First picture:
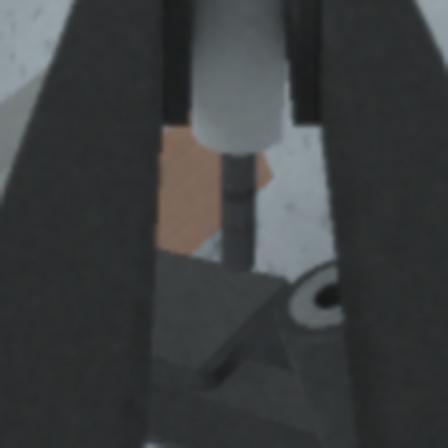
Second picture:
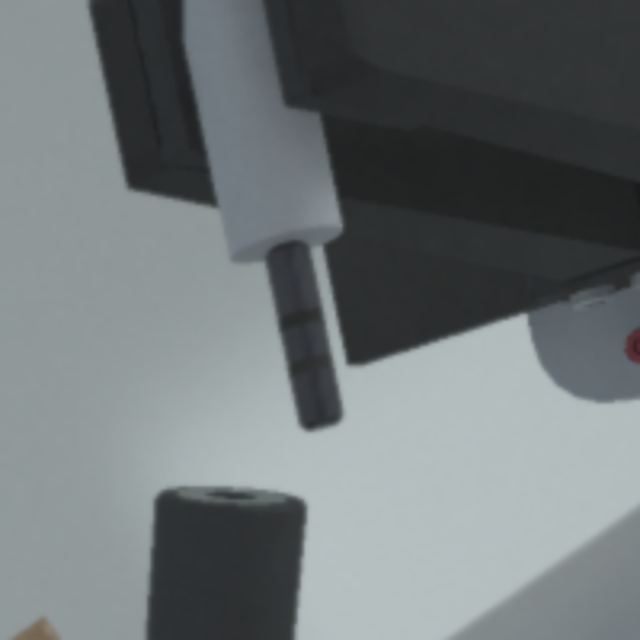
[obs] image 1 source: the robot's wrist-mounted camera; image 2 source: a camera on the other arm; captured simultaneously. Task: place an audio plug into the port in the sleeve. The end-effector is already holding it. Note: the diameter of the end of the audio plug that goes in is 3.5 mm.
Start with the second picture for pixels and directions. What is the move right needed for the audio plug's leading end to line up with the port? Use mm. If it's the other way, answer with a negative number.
-6.6

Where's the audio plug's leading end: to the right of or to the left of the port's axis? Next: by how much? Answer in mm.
Right, 6.6 mm

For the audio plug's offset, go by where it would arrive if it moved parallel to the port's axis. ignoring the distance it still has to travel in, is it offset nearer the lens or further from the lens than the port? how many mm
nearer the lens, 3.7 mm

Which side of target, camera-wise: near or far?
Near.

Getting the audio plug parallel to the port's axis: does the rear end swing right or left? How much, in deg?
Right, 17 deg

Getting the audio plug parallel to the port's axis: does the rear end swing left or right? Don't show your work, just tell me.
Right

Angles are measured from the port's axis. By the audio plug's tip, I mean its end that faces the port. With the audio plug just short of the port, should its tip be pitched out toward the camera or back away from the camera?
Back away from the camera

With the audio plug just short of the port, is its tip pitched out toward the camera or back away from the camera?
Out toward the camera
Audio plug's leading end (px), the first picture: [238, 267]
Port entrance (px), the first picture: [333, 295]
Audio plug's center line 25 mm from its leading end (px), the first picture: [238, 20]
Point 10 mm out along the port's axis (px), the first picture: [299, 204]
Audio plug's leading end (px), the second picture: [323, 427]
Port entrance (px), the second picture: [231, 496]
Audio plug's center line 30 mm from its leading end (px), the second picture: [242, 32]
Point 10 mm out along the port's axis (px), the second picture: [241, 368]
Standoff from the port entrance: 6.1 mm
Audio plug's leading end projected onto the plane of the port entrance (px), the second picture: [315, 507]
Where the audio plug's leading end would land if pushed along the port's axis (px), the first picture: [259, 321]
